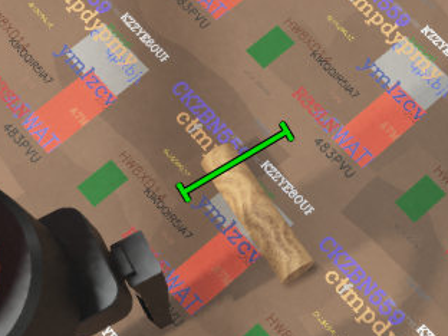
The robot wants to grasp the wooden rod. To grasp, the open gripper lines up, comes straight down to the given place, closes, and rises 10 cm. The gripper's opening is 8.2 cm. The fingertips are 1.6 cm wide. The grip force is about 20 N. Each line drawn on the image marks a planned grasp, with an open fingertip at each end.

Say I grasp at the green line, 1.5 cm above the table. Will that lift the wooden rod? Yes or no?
Yes
